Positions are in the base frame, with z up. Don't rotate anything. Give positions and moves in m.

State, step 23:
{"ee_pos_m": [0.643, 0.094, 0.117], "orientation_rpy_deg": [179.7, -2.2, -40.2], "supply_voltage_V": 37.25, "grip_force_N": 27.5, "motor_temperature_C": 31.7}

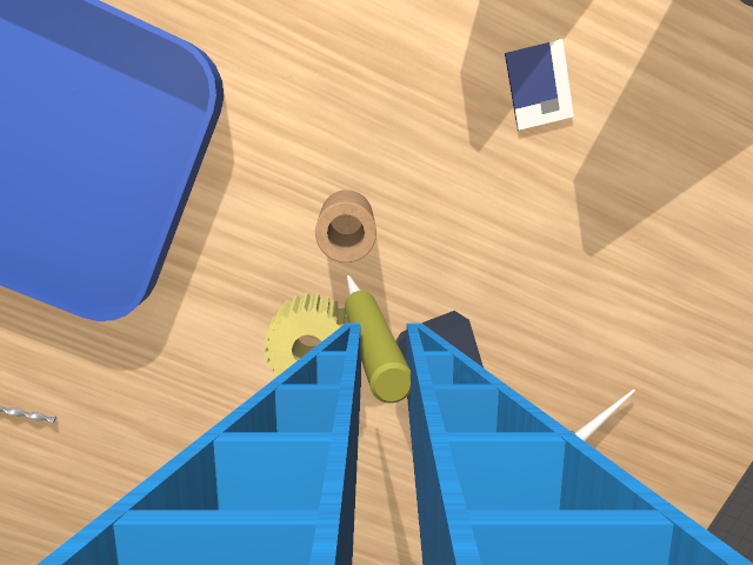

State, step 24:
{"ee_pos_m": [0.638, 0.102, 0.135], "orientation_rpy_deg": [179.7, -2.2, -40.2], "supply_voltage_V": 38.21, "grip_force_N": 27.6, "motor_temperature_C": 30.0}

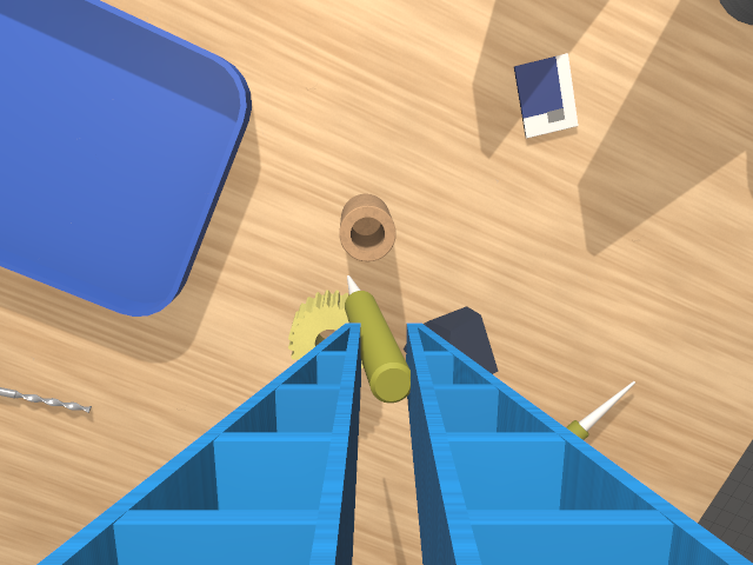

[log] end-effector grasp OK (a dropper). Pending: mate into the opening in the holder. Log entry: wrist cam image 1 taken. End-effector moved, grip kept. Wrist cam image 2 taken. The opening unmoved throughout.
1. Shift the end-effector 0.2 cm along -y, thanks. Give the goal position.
[0.638, 0.100, 0.135]

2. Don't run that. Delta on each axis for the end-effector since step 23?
[-0.005, 0.008, 0.018]

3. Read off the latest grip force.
27.6 N
